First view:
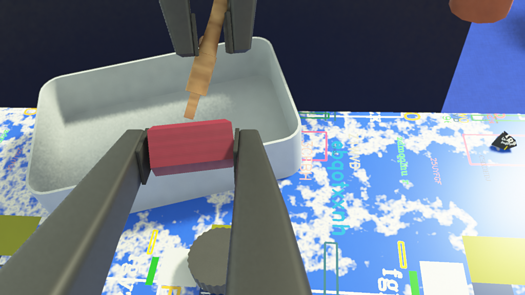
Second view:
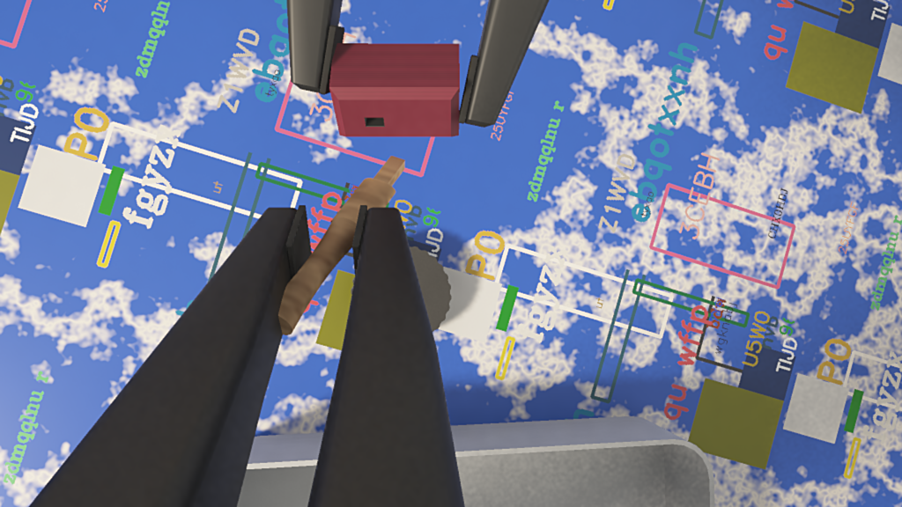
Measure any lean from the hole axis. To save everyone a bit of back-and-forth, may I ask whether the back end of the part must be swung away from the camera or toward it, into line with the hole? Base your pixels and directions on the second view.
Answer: Away
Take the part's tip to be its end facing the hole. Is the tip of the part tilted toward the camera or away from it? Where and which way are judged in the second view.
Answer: away
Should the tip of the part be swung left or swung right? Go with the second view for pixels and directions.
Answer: It should be swung left.
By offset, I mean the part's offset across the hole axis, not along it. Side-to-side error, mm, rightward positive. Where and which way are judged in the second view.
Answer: 6.4 mm
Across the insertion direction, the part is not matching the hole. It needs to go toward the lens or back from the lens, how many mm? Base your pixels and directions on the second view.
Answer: Toward the lens, 7.1 mm.
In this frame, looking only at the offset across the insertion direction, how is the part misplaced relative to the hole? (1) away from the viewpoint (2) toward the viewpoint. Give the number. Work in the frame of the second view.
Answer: 1
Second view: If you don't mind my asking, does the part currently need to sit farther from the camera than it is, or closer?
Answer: closer
